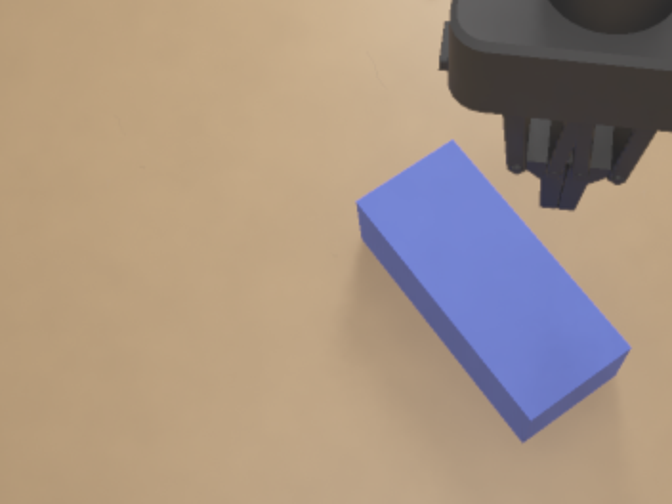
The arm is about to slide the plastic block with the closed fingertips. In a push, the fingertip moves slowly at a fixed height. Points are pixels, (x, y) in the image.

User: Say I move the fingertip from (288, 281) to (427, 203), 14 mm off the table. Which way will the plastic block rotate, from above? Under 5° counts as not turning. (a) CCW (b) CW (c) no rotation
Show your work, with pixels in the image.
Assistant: In the image, it goes mostly right.
The center of mass is at (487, 289). Projected to the push's height, it's at (486, 295).
The push's line passes above the center of mass.
Pushing right, above the center of mass, turns it clockwise.
Answer: b
